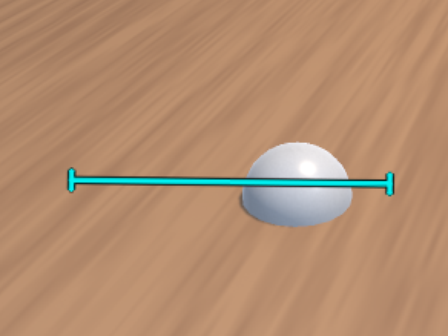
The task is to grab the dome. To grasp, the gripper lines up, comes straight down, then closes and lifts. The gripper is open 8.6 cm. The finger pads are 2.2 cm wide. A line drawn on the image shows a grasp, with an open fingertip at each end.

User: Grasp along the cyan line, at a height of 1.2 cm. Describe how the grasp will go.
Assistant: It slips out of the fingers as they lift.
